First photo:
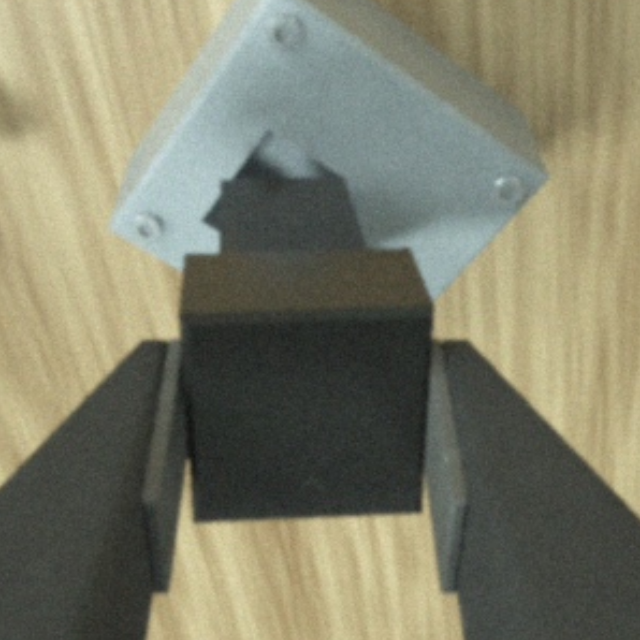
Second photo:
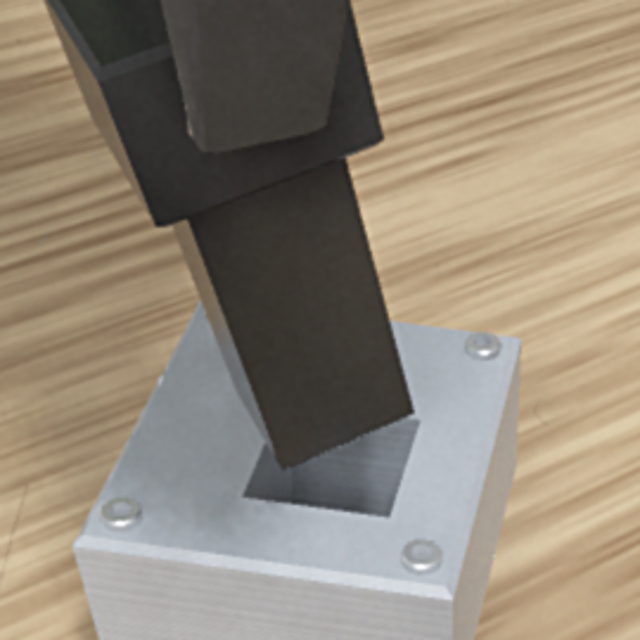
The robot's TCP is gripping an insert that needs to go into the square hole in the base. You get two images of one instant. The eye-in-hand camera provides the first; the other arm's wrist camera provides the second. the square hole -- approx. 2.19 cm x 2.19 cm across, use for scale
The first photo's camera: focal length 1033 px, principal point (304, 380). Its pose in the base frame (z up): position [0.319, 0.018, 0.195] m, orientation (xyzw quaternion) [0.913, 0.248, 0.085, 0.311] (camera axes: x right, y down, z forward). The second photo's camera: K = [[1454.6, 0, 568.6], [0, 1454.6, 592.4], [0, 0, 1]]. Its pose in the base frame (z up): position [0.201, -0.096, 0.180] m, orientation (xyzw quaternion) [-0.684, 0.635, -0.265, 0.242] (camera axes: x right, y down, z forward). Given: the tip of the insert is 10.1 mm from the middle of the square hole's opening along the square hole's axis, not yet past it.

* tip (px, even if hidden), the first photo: (282, 233)
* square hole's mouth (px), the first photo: (284, 208)
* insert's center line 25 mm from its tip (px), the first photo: (290, 291)
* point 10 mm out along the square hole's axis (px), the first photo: (283, 236)
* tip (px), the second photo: (325, 407)
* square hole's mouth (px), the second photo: (334, 457)
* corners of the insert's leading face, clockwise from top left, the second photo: (248, 397), (359, 351), (406, 418), (289, 468)
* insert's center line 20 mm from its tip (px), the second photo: (289, 296)
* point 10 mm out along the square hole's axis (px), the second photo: (329, 406)
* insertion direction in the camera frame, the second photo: [-0.05, 0.67, 0.74]
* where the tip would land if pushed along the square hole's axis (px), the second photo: (330, 459)
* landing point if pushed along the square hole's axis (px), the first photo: (283, 205)
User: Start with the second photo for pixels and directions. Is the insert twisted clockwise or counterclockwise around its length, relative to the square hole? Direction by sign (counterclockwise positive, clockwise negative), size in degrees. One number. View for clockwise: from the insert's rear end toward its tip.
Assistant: 35
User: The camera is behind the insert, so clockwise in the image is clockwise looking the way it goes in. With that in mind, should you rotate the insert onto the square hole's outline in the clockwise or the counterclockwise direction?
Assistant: Rotate it in the clockwise direction.
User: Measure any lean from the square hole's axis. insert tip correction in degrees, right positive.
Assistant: -10
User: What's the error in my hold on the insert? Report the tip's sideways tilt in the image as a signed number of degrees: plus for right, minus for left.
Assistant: 10°
